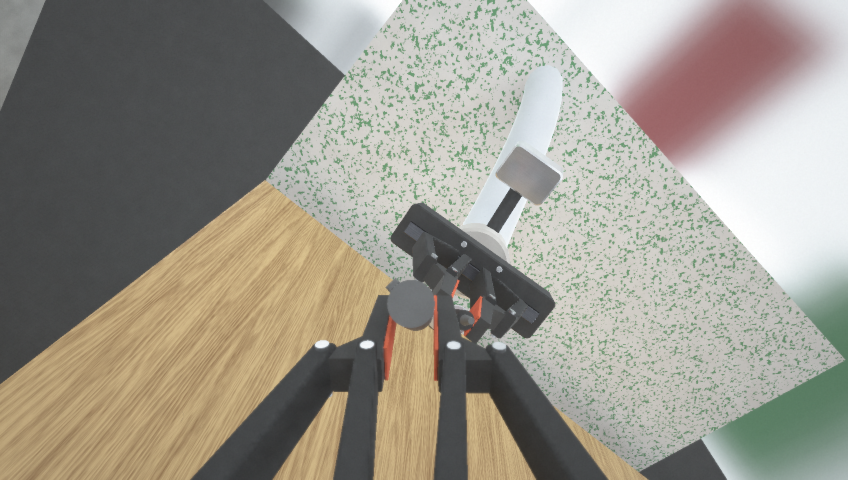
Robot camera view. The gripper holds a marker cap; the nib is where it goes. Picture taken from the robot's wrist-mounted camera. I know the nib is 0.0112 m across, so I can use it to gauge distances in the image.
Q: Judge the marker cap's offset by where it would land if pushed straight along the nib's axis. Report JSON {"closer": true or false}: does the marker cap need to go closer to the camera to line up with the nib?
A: {"closer": false}

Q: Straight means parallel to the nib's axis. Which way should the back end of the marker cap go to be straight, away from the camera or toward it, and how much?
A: Away from the camera, 15 degrees.

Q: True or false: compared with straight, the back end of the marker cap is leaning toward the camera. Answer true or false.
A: true

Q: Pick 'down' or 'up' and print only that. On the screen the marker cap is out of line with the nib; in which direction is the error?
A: up

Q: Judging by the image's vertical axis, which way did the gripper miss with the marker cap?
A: Up

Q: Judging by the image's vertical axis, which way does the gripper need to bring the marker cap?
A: Down

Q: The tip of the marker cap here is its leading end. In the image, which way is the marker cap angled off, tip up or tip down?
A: Tip down

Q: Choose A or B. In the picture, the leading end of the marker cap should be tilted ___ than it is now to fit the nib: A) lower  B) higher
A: B
